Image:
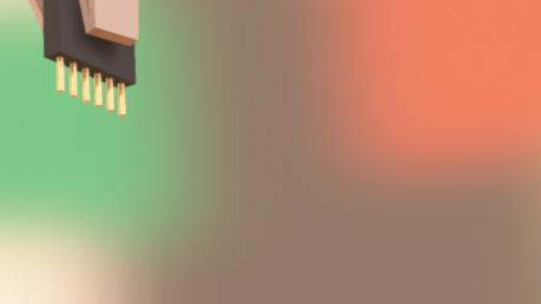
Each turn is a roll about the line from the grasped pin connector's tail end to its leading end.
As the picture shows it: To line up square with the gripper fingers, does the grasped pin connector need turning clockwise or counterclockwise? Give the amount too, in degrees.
counterclockwise, 9°

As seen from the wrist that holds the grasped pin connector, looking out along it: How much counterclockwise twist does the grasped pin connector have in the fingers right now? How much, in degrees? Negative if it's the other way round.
9

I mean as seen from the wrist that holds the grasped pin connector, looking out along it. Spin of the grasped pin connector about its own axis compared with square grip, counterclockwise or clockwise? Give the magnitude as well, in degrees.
counterclockwise, 9°
